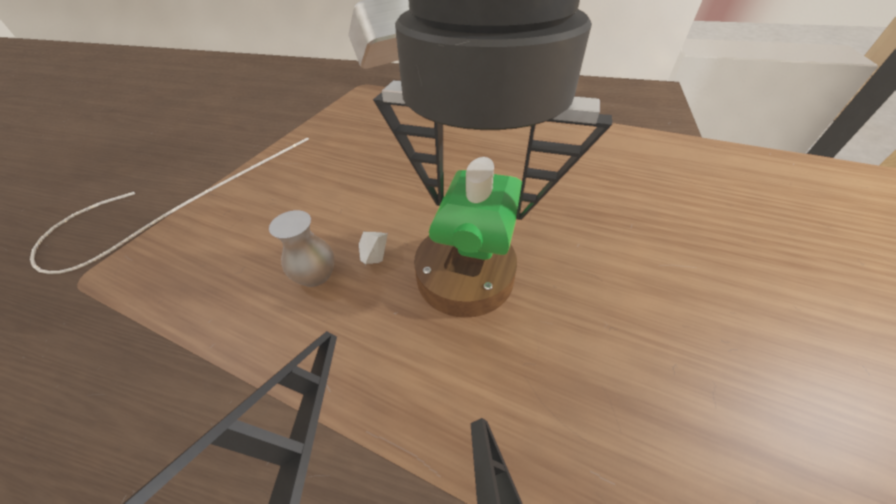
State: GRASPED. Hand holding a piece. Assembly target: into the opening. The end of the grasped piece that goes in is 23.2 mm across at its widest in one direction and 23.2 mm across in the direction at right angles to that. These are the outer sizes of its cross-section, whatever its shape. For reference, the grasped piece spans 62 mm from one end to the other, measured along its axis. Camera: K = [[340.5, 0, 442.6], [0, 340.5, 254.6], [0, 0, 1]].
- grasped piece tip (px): (477, 246)
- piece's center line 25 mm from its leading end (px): (478, 219)
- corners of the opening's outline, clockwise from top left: (453, 243), (488, 251), (478, 278), (441, 269)
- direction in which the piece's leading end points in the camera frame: [0.05, 0.67, 0.74]
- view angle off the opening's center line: 41.2°
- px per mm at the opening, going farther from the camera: 1.1
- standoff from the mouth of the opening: 10 mm
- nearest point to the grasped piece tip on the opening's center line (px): (465, 250)
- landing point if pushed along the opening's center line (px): (476, 256)
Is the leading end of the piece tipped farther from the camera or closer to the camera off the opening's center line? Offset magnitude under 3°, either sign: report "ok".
ok
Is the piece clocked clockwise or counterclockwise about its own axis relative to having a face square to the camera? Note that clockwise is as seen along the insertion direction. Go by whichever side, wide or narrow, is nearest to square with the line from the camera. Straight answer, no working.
clockwise
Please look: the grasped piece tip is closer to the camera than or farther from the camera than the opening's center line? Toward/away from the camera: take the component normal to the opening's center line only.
farther
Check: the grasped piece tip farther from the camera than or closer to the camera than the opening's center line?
farther
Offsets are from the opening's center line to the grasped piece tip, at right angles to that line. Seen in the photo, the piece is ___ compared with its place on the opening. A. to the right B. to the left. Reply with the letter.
A
